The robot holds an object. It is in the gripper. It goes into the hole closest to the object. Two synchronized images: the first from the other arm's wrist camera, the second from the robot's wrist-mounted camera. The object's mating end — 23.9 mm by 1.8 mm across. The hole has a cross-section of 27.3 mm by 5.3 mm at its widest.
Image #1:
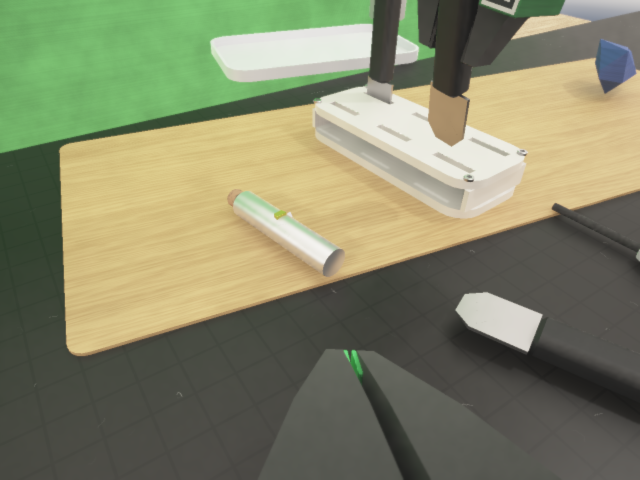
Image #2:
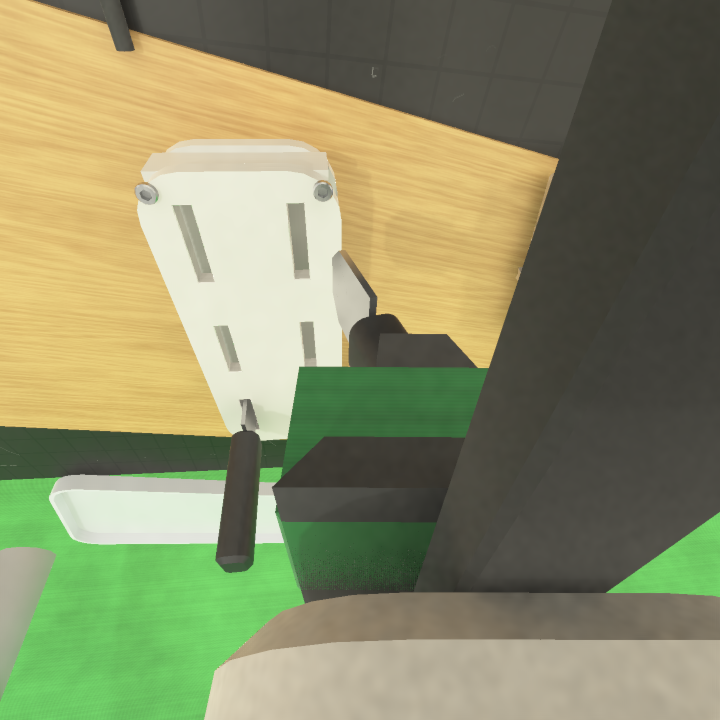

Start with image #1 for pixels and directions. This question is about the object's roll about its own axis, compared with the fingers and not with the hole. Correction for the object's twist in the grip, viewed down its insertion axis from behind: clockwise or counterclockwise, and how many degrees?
Counterclockwise 2°
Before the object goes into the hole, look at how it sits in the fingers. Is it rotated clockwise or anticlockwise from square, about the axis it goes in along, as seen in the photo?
It's rotated clockwise from square.
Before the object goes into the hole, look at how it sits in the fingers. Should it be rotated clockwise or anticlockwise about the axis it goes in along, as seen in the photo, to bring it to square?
It should be rotated anticlockwise.
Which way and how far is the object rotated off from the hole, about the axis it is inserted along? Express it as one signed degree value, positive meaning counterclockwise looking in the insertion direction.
-2°
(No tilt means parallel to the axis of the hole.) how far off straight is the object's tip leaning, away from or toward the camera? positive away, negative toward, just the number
+14°
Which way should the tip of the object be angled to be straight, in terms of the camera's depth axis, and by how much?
Toward the camera, 14°
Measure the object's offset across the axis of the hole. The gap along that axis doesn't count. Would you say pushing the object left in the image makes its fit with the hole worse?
Yes
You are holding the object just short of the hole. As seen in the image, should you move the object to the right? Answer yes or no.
Yes
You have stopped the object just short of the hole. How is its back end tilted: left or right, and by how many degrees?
Left, 3°
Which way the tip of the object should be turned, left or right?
It should be turned to the left.
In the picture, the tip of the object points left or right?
right
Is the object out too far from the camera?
No
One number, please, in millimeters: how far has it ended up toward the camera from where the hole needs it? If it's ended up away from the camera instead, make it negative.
+7.7 mm
